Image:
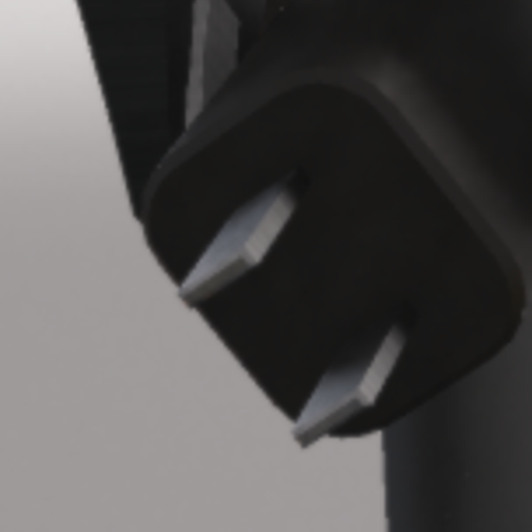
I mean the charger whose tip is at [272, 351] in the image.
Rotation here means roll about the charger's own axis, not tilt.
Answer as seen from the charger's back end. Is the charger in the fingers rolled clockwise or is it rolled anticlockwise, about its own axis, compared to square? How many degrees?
clockwise, 30°
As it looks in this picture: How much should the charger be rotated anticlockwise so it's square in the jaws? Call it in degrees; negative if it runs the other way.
-30
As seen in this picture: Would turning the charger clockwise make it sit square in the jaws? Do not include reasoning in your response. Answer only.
yes
